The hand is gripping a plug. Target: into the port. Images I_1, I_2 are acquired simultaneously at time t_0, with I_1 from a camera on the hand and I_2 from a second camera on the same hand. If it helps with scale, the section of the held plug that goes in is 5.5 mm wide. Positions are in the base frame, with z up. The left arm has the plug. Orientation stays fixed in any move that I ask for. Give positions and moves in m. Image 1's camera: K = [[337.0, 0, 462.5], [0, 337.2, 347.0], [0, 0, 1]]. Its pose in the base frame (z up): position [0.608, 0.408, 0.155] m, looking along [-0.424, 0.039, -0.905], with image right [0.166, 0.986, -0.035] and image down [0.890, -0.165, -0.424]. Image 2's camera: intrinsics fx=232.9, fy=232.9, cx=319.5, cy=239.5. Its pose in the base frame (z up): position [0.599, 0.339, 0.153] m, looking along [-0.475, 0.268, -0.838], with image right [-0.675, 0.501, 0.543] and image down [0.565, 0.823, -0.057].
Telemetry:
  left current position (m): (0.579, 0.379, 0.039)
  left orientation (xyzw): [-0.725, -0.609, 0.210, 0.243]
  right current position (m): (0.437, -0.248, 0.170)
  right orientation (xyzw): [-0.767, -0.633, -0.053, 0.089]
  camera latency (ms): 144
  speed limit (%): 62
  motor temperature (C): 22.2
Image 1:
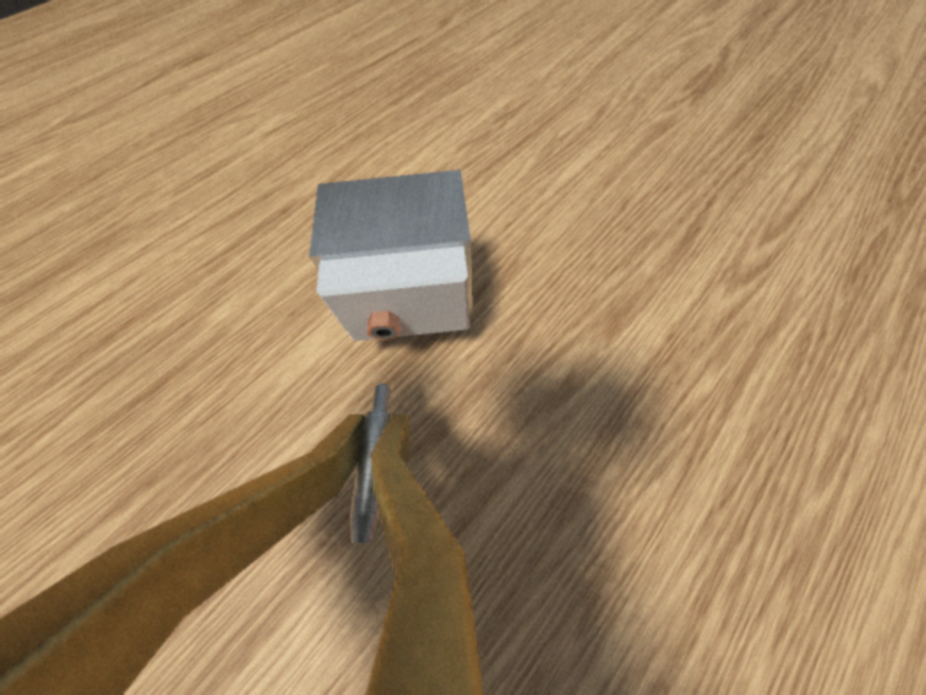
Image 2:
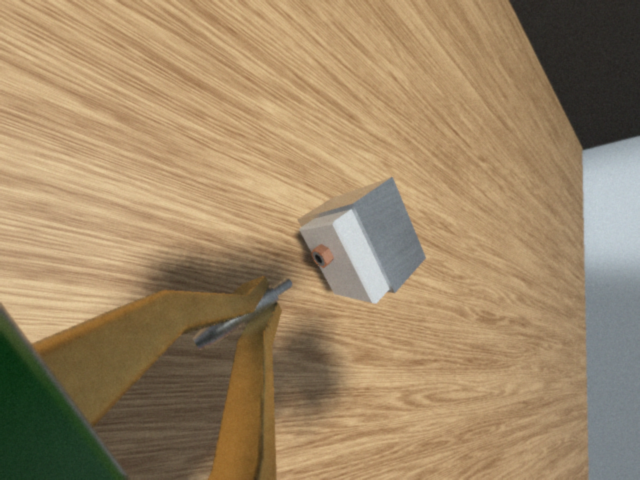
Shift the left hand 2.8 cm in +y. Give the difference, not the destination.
(0.000, 0.028, 0.000)
